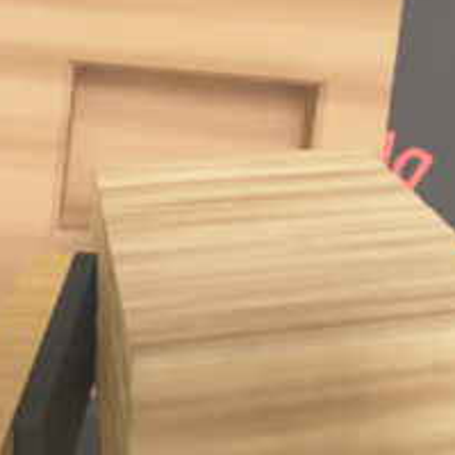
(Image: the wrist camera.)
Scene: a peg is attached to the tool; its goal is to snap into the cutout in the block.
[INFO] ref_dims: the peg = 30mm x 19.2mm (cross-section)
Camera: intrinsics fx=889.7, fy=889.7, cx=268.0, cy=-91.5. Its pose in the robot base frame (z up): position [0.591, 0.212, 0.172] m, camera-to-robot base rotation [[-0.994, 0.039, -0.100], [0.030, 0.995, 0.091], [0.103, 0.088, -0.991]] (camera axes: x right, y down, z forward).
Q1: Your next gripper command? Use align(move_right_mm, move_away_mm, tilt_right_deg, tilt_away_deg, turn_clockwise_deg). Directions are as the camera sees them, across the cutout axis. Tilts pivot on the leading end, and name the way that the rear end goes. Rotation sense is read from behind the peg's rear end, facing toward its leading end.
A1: align(-4.1, 1.1, -9, -1, 4)
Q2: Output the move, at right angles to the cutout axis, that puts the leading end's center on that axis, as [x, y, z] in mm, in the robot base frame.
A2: [4.0, 1.2, 0.0]
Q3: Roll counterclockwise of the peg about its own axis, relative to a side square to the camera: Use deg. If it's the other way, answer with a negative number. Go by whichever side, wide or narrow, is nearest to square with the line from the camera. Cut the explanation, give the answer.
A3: -27
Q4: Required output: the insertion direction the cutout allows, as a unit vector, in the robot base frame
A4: [0.00, 0.00, -1.00]
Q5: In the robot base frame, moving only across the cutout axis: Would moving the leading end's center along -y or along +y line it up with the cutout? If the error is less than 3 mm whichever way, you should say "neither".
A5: neither
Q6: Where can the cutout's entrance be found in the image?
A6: x=189, y=159
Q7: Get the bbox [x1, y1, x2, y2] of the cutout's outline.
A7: [56, 67, 320, 248]
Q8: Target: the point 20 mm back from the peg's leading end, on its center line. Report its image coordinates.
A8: x=280, y=339
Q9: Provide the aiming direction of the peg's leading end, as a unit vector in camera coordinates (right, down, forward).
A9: [-0.26, -0.09, 0.96]
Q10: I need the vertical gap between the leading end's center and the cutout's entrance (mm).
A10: 26.9 mm
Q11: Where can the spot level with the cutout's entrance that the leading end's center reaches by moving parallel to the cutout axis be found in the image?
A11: x=218, y=149
